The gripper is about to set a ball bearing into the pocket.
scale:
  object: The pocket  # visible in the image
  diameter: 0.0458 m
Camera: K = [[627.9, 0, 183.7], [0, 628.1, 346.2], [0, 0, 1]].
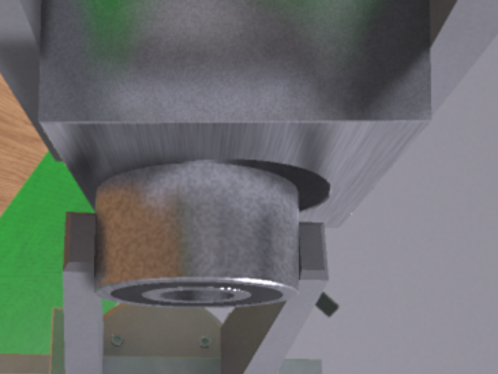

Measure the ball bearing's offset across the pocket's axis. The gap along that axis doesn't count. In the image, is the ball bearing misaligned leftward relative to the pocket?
Yes
